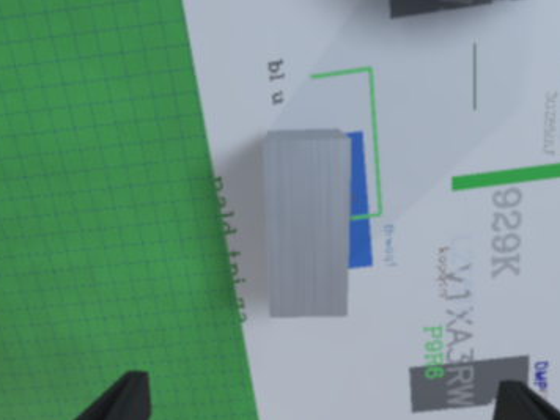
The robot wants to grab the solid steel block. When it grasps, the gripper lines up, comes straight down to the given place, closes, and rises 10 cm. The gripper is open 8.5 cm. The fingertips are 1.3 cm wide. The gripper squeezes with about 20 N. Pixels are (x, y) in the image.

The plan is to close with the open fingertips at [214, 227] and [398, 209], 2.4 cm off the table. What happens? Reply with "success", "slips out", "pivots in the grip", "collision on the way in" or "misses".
success
